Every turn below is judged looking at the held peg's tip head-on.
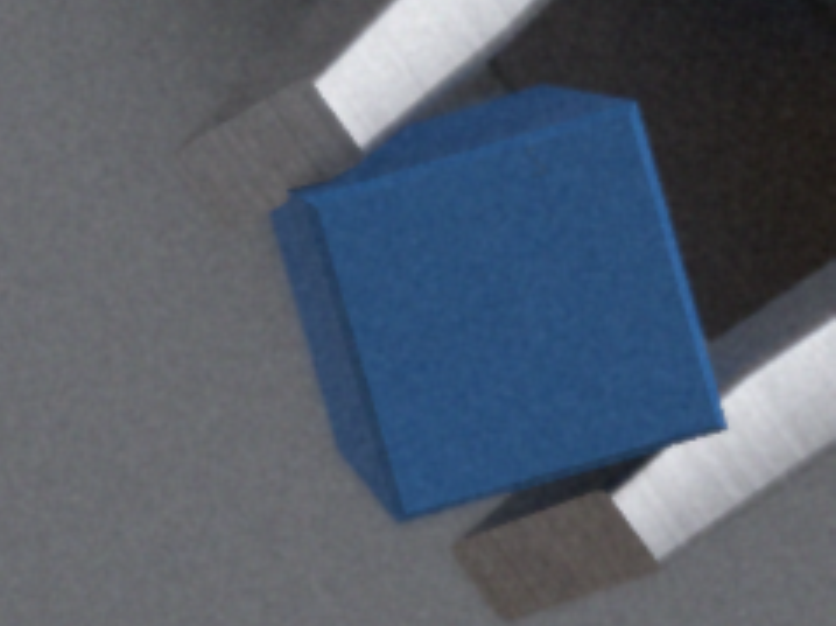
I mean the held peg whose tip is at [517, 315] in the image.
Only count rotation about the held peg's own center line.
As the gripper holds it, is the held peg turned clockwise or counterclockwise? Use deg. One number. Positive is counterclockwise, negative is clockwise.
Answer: -19
